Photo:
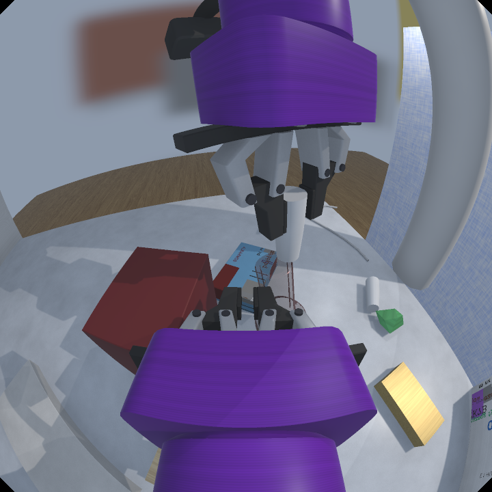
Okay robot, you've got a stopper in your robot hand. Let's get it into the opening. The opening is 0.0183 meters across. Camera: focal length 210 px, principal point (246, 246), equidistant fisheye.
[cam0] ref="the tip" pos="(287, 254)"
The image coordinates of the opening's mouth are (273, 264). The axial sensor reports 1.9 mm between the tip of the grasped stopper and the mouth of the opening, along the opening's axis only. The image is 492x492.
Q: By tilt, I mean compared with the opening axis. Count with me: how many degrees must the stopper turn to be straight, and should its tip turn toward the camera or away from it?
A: 3 degrees, toward the camera.

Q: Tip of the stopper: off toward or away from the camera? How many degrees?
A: Away, 3°

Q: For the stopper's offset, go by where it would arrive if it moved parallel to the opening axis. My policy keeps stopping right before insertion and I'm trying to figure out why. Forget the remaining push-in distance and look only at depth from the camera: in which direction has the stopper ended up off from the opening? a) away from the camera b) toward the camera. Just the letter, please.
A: a

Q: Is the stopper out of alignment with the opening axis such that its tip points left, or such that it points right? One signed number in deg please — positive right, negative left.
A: -6

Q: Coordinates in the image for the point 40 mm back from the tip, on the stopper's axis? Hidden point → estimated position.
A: (289, 200)

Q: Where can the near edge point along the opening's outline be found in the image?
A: (274, 274)

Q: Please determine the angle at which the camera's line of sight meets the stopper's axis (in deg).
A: 47°

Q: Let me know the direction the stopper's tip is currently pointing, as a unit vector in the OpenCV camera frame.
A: [0.09, 0.76, 0.64]

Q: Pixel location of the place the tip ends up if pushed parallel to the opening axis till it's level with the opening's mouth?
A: (287, 256)

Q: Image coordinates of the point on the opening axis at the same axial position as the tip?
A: (273, 262)

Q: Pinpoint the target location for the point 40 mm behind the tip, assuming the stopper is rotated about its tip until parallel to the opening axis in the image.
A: (282, 199)
